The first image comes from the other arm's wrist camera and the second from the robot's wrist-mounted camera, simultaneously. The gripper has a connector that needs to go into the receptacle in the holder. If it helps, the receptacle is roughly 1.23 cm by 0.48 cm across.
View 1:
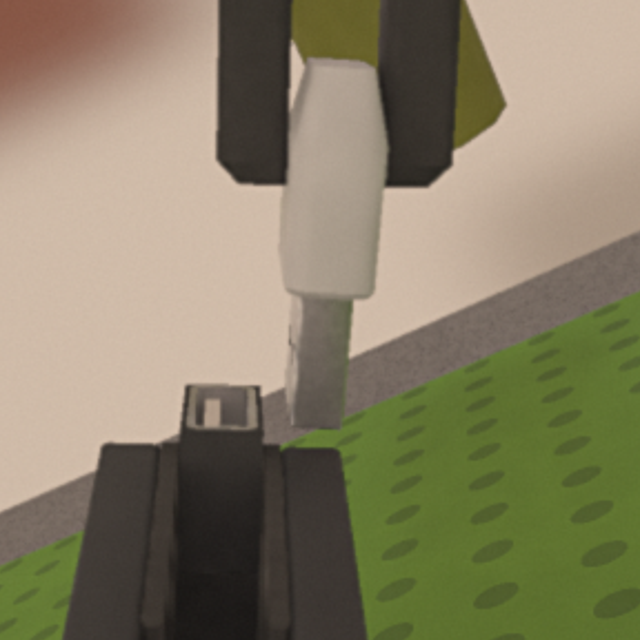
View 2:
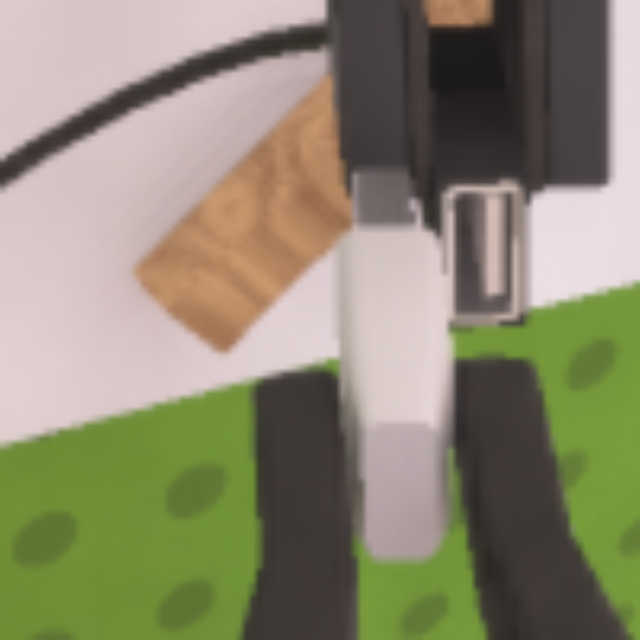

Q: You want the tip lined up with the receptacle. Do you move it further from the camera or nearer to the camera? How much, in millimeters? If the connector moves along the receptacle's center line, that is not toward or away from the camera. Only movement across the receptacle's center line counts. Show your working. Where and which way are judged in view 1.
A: View 1: tip at (312, 407), receptacle at (222, 406)
View 2: tip at (383, 232), receptacle at (483, 255)
Let g be the gap along the axis, d the offset away from view 1's camera, and s the offset to the right in view 1
s ≈ 8.1 mm
In view 1 it looks 0.1 mm out along the axis: 0.96 g + 0.29 d - 0.01 s = 0.1
In view 2 it looks -3.1 mm out along the axis: 0.6 g + 0.78 d - 0.15 s = -3.1
Solving: g = 1.2 mm, d = -3.3 mm
=> Further, 3.3 mm
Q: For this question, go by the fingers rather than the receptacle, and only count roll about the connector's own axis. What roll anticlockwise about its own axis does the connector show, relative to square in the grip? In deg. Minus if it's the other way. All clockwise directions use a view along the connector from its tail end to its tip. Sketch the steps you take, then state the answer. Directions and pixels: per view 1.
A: Across its tip, its midline runs from (287, 406) to (337, 409)
Square in the fingers, that would run from (287, 406) to (337, 409)
So it's rolled about 0°
=> 0
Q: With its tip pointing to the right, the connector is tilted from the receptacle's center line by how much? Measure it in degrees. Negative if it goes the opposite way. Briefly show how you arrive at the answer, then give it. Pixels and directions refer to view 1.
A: Tip at (312, 407)
30 mm back along its center line: (339, 66)
If it were straight, that would be at (326, 65)
The difference has a component of 12.5 px to the right
At about 11.95 px/mm, that's 12.5 / 11.95 = 1.0 mm
Its tail end leans asin(1.0 / 30) = 2° that way, so its tip points to the left
=> -2
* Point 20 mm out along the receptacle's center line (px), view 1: (228, 189)
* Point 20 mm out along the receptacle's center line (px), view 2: (514, 420)
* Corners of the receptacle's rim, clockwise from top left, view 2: (452, 193), (514, 189), (512, 313), (453, 317)
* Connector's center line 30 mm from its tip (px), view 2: (401, 491)
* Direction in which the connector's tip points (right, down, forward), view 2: [0.01, -0.70, 0.71]
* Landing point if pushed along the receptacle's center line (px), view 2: (381, 223)
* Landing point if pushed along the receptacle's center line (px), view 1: (311, 420)
